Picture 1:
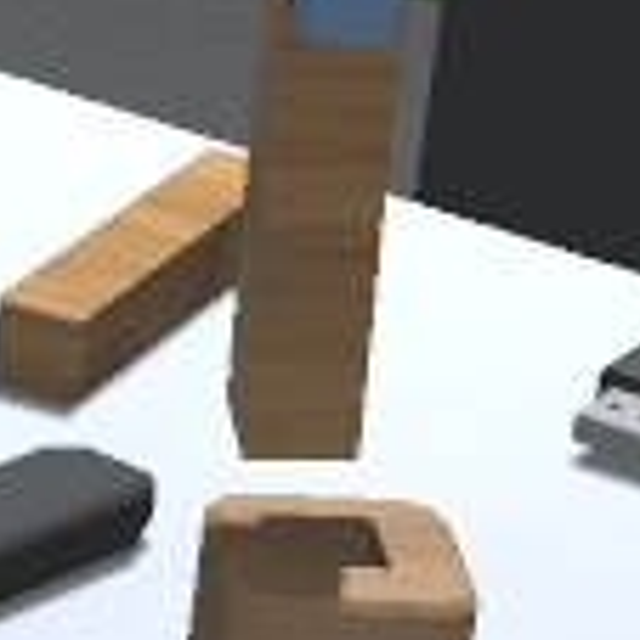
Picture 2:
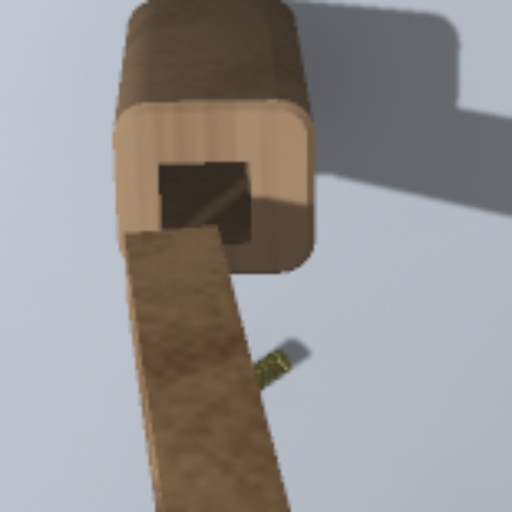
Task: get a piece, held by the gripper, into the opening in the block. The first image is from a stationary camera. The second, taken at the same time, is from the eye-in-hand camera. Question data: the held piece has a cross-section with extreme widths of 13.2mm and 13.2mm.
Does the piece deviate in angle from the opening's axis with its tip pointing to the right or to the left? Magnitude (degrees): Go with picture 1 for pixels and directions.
right, 1.8°

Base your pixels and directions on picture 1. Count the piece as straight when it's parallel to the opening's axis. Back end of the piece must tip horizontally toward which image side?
Right

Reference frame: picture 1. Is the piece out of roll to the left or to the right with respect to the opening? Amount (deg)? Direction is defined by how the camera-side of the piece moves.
right, 0.5°

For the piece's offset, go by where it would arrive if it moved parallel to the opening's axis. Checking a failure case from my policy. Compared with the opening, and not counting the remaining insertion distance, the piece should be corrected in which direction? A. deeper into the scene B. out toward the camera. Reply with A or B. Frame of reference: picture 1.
B

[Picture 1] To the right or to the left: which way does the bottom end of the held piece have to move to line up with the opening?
right

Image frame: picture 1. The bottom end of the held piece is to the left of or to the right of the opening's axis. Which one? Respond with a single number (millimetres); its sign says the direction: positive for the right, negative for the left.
-5.2

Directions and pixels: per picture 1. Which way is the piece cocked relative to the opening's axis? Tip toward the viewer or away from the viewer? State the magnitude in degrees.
away, 7.6°

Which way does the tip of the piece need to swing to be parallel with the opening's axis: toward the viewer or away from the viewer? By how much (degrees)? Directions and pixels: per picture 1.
toward, 7.6°
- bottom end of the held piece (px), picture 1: (291, 432)
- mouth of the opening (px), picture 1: (324, 540)
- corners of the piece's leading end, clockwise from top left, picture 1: (231, 405), (337, 404), (353, 460), (245, 460)
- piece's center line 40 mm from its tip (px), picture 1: (321, 121)
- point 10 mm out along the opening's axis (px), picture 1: (335, 460)
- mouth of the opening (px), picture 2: (205, 203)
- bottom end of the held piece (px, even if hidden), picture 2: (172, 267)
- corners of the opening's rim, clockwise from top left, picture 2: (158, 163), (249, 161), (251, 243), (161, 244)
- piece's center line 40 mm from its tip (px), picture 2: (208, 454)
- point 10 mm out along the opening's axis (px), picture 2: (205, 236)
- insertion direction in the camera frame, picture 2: [0.08, -0.33, 0.94]
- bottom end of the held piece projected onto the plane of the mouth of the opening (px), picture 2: (173, 230)
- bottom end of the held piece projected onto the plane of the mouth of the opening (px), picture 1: (280, 520)
